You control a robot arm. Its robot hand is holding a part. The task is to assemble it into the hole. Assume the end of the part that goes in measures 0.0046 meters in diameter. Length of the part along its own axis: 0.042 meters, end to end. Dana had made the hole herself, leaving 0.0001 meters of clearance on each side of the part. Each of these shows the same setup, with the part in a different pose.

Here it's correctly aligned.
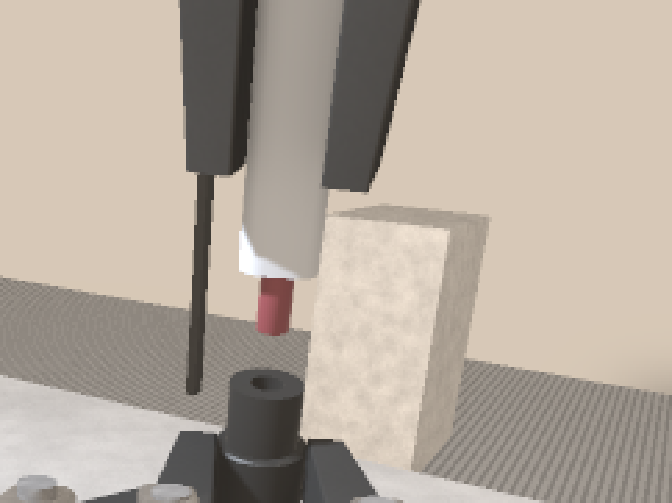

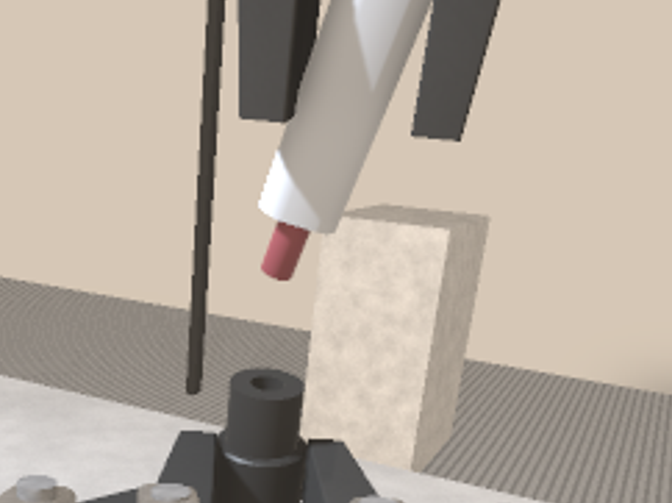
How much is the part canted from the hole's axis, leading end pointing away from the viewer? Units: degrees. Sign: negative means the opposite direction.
+8.4
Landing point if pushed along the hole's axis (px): x=266, y=373

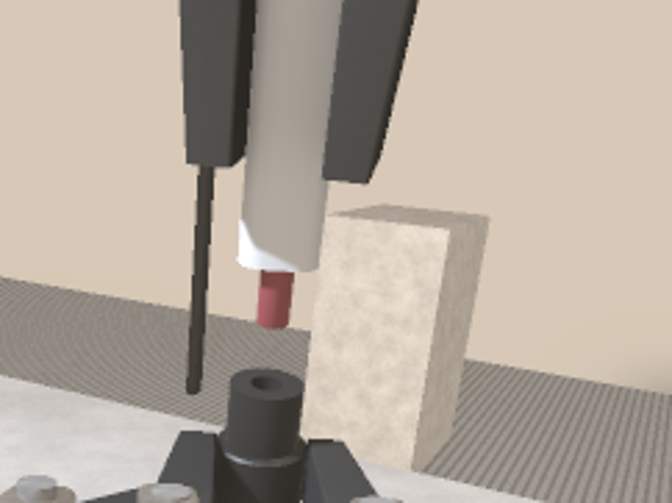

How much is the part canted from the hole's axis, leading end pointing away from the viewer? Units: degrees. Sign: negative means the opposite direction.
0.0
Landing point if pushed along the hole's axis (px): x=266, y=383

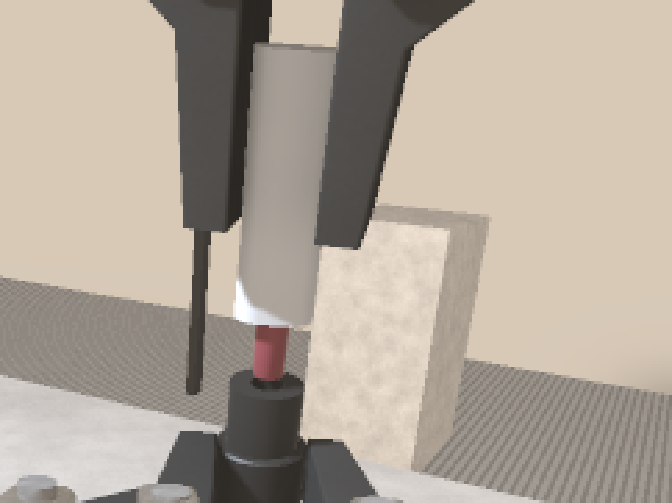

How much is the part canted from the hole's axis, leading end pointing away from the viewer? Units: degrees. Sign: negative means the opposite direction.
0.0
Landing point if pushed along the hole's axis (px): x=267, y=383

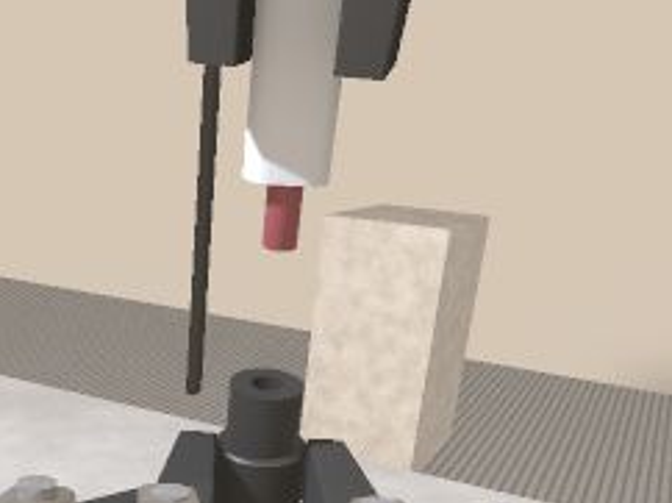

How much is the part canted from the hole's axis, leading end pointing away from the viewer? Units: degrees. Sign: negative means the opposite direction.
0.0
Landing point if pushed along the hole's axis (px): x=265, y=387

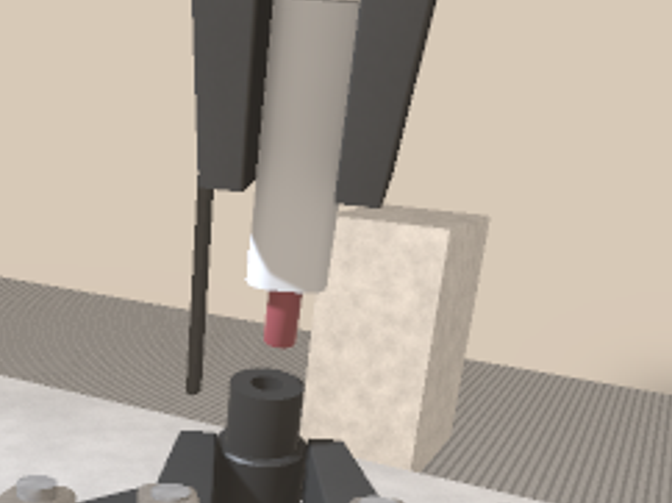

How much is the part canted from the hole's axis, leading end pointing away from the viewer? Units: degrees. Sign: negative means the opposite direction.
+1.1
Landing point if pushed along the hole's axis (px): x=274, y=385

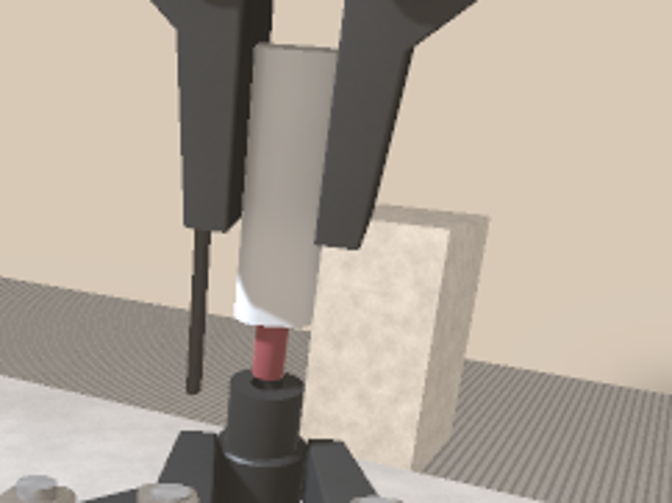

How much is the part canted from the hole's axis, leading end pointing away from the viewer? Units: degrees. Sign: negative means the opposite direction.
0.0
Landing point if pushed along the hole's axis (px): x=267, y=383

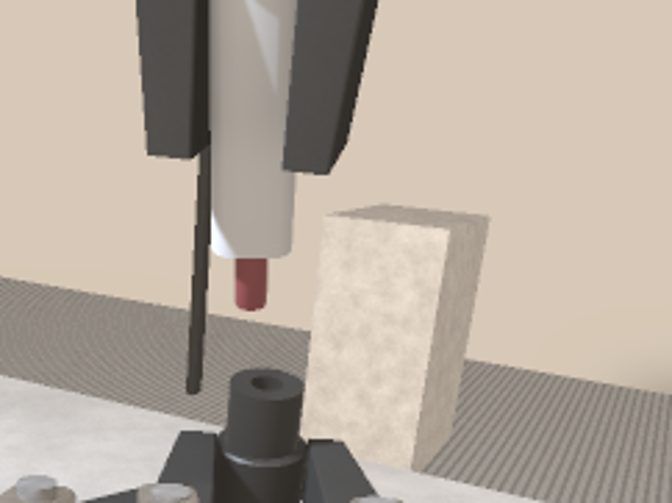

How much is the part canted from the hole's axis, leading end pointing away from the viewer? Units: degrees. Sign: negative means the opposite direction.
+10.5
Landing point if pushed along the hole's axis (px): x=244, y=371
